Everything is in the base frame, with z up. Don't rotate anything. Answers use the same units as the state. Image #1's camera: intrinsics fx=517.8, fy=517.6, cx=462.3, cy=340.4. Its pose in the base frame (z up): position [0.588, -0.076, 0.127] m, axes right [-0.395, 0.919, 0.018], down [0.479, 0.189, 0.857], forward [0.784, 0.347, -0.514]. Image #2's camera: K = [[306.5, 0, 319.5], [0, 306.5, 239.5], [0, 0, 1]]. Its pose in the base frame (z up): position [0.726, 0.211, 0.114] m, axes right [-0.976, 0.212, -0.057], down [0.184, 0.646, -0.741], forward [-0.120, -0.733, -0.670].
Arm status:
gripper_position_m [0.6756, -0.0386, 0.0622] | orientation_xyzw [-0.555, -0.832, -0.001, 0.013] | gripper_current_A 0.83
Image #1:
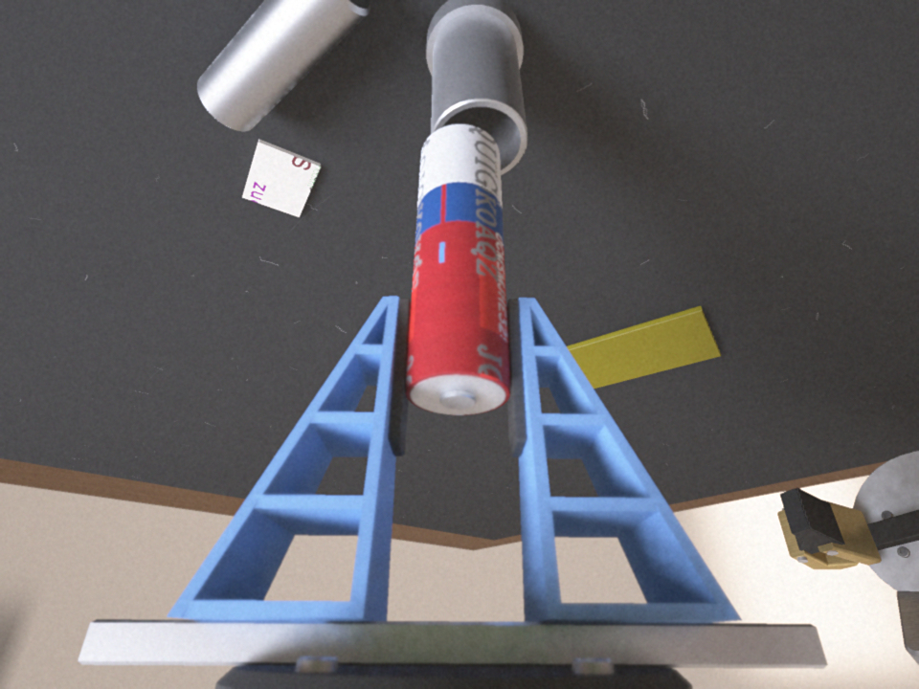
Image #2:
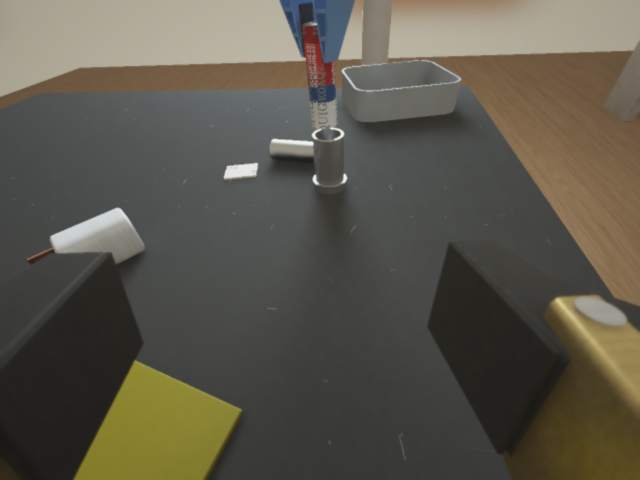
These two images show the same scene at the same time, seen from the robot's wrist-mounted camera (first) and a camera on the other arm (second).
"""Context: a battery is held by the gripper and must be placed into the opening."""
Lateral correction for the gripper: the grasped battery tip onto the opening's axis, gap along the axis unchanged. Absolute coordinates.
[0.6742, -0.0334, 0.0622]
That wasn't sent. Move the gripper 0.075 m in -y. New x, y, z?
[0.6756, -0.1136, 0.0622]
